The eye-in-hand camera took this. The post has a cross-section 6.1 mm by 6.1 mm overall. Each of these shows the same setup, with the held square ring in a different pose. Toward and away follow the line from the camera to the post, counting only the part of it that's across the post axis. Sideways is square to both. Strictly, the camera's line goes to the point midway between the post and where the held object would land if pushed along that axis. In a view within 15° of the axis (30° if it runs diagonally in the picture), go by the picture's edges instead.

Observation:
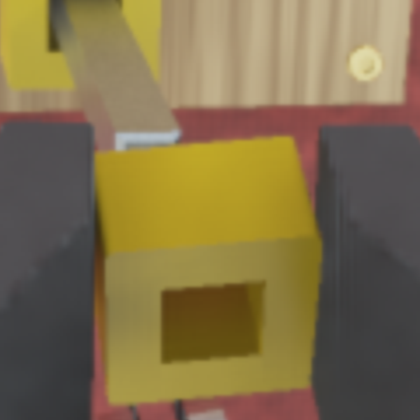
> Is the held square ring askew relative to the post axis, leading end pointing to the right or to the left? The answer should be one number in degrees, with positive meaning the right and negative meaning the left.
+8
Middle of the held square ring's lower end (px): (190, 220)
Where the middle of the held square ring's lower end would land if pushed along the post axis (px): (166, 166)
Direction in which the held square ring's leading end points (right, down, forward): [-0.10, -0.67, 0.74]

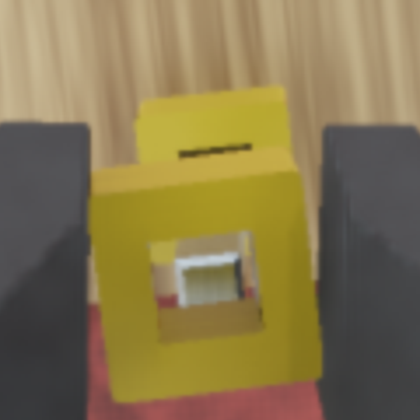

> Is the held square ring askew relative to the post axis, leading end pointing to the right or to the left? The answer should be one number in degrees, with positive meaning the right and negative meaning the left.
-3
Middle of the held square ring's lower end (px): (200, 255)
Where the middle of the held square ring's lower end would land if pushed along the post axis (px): (202, 232)
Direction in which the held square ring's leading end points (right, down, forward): [0.02, -0.20, 0.98]

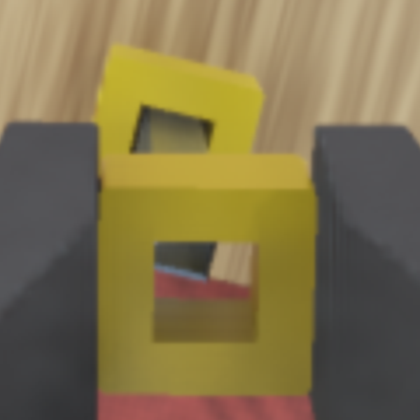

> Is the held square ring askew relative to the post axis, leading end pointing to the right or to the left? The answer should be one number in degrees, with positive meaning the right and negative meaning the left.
+1
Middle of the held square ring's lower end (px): (202, 251)
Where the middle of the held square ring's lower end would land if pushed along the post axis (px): (201, 249)
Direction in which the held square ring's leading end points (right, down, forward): [0.03, -0.26, 0.96]

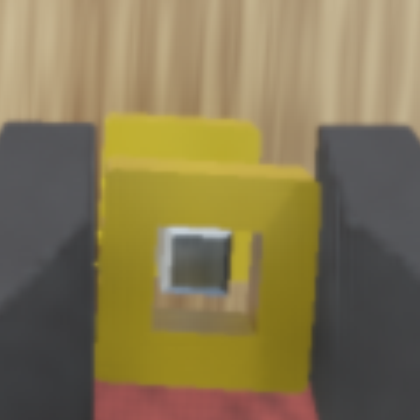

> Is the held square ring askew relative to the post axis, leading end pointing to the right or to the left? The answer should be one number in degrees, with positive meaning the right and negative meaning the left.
0
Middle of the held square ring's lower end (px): (200, 261)
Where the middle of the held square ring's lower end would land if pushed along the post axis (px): (198, 255)
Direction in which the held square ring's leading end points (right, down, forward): [0.02, -0.13, 0.99]

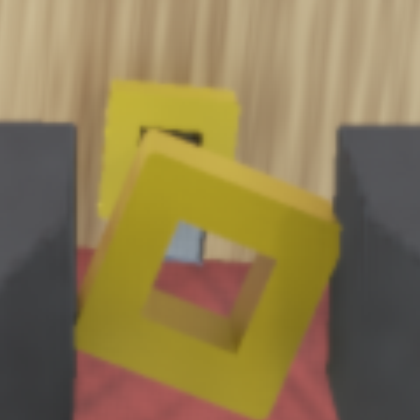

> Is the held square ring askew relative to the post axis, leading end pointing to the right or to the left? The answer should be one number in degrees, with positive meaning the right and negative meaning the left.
0
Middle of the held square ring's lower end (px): (202, 255)
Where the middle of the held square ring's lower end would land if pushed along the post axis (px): (184, 158)
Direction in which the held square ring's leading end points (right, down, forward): [0.02, -0.20, 0.98]

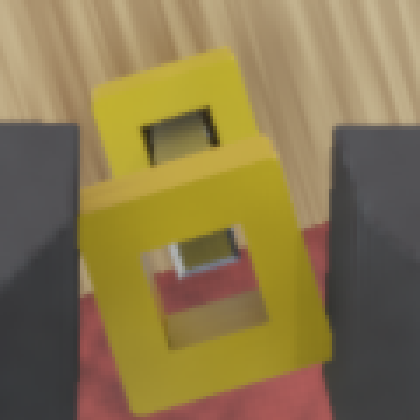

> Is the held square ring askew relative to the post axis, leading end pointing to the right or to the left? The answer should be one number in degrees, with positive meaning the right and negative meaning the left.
0
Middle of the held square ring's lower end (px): (199, 255)
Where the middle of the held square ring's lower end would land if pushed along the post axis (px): (195, 230)
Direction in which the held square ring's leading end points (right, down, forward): [0.02, -0.20, 0.98]

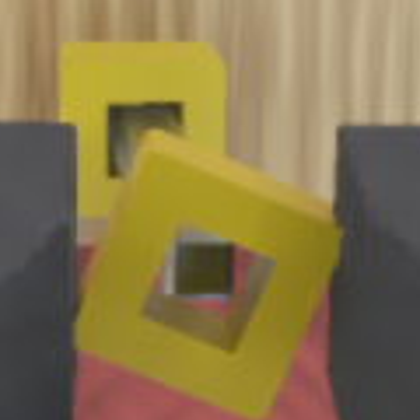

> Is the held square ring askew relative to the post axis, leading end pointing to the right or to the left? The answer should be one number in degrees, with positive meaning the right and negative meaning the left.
+3
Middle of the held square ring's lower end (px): (201, 255)
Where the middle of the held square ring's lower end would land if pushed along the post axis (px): (199, 252)
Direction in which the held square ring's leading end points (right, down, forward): [0.02, -0.20, 0.98]

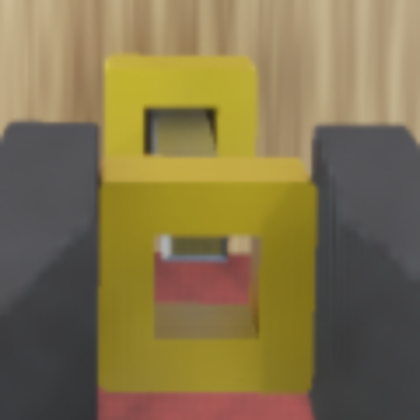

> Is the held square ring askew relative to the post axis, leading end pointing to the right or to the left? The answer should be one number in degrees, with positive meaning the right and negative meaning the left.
0
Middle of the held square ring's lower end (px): (200, 255)
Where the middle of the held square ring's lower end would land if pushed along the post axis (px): (196, 229)
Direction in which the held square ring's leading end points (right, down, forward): [0.02, -0.20, 0.98]
